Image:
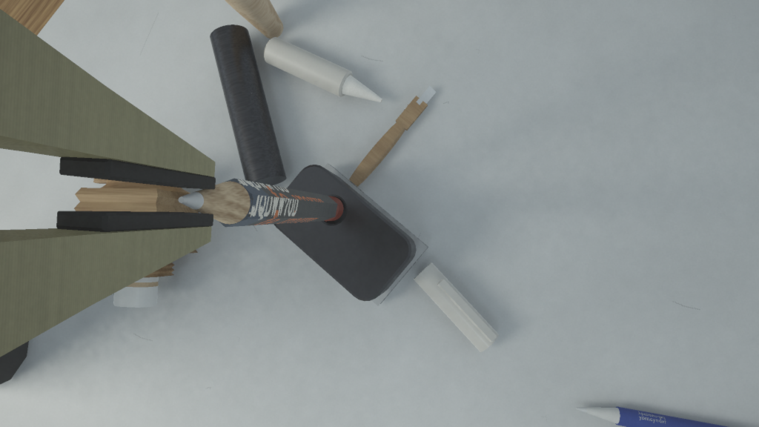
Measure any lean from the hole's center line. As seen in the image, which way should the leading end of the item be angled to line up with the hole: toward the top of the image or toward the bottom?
bottom
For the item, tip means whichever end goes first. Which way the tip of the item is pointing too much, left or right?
It points too much to the left.
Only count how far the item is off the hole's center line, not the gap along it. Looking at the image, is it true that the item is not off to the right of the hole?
No
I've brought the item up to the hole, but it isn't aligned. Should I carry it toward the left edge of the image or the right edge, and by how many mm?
The left edge, 4.1 mm
